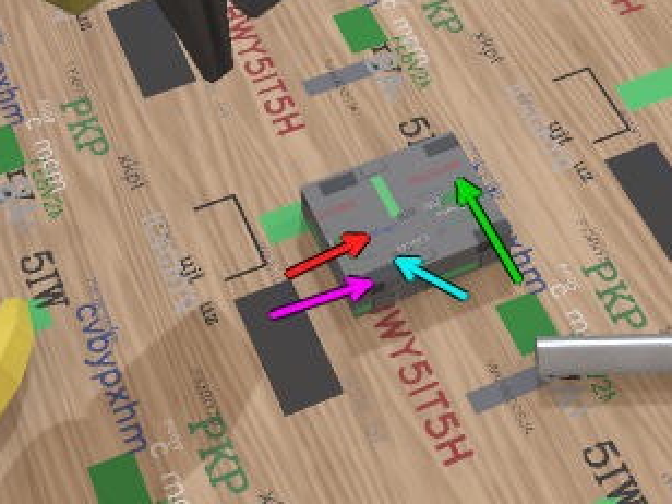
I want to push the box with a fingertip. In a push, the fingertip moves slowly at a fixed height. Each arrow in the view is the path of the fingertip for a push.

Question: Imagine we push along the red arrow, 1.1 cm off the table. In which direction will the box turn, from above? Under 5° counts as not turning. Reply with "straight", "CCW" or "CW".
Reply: straight
